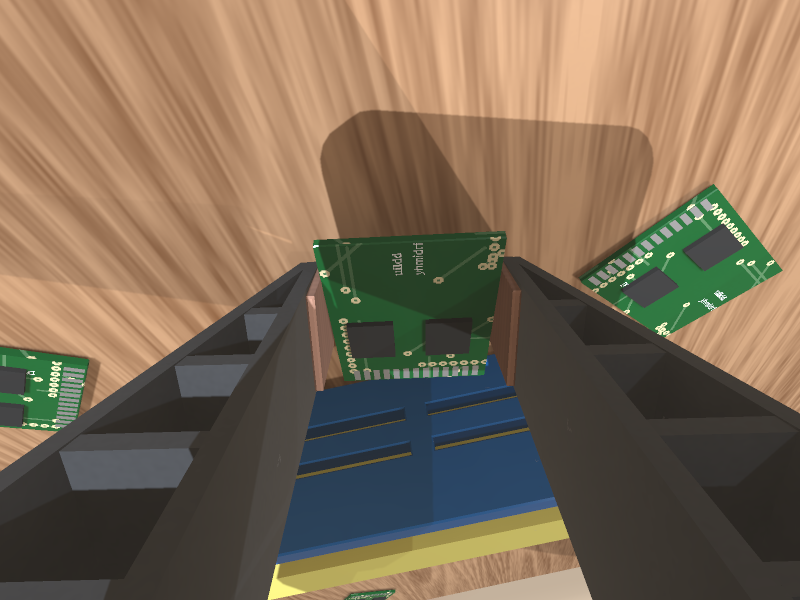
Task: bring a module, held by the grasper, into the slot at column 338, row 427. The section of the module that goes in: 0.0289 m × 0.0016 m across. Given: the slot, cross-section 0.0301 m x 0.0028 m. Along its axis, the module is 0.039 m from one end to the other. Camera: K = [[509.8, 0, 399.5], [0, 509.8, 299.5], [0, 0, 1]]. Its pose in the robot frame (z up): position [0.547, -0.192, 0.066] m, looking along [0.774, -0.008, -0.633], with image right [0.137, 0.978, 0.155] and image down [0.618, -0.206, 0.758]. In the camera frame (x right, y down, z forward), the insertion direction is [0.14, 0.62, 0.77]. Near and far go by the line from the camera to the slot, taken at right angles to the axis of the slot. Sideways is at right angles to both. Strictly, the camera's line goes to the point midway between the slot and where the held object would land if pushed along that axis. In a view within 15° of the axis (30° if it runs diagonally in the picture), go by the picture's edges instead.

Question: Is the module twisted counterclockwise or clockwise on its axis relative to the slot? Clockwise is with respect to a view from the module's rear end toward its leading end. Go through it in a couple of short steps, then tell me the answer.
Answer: Across its leading end, its midline runs from (344, 378) to (483, 372)
Matched to the slot, that would run from (344, 386) to (481, 364)
So it's rolled about 7° clockwise
Answer: Clockwise
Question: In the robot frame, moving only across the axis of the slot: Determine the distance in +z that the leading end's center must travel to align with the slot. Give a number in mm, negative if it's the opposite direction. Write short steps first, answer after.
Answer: Move right ≈ -19.1 mm, along [0.00, 0.98, -0.20]
Move away from the camera ≈ 1.6 mm, along [0.00, -0.20, -0.98]
z: -19.1 × -0.2 + 1.6 × -0.98 = 2.3 mm
Answer: 2.3
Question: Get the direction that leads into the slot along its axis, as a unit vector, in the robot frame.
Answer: [1.00, 0.00, 0.00]
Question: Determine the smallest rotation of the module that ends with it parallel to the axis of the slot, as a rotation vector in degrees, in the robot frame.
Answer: [0, 0, 6]
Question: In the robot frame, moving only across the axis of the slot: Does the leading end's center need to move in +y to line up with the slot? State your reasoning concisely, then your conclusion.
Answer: Move right ≈ -19.1 mm, along [0.00, 0.98, -0.20]
Move away from the camera ≈ 1.6 mm, along [0.00, -0.20, -0.98]
y: -19.1 × 0.98 + 1.6 × -0.2 = -19.0 mm
Answer: No
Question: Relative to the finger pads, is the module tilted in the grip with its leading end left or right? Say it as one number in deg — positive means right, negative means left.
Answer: 1
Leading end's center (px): (413, 375)
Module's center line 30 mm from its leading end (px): (410, 278)
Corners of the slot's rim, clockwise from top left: (272, 435), (403, 408), (405, 419), (272, 447)
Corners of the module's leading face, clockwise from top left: (344, 375), (482, 368), (483, 375), (344, 381)
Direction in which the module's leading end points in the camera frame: [0.04, 0.64, 0.77]
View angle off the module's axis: 31°
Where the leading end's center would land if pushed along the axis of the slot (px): (420, 401)
